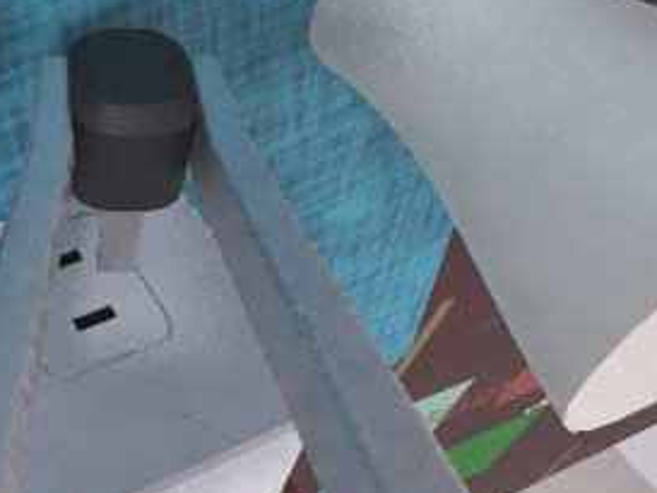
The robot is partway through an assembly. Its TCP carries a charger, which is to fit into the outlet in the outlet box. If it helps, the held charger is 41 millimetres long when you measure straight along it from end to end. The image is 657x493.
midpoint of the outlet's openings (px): (77, 288)
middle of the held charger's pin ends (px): (111, 239)
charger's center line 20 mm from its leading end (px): (120, 163)
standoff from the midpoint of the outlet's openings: 5.1 mm
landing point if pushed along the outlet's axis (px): (109, 256)
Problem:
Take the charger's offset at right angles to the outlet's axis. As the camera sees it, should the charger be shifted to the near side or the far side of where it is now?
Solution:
the near side
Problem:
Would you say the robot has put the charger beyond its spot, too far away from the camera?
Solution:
Yes
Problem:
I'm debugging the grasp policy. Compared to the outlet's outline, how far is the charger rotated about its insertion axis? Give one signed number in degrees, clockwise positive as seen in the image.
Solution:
23.1°
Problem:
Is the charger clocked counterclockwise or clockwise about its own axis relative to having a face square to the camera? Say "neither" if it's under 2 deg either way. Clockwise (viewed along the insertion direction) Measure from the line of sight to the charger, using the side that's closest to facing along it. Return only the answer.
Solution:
counterclockwise
